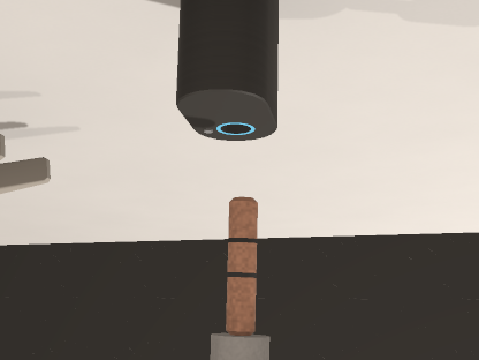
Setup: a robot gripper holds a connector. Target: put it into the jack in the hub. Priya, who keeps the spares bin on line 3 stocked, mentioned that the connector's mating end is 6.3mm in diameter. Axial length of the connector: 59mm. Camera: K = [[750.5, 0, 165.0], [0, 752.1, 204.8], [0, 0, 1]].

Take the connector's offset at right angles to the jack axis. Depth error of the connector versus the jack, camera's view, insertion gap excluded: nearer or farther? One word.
farther

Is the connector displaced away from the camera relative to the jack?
Yes

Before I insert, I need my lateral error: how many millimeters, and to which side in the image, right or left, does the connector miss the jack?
2.1 mm, right

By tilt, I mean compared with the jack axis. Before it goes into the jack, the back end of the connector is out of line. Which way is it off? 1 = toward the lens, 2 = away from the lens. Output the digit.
2

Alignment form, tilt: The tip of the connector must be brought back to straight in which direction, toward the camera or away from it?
The tip must be brought back 6° away from the camera.

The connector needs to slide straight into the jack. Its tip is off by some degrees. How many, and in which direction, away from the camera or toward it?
6 degrees, toward the camera.
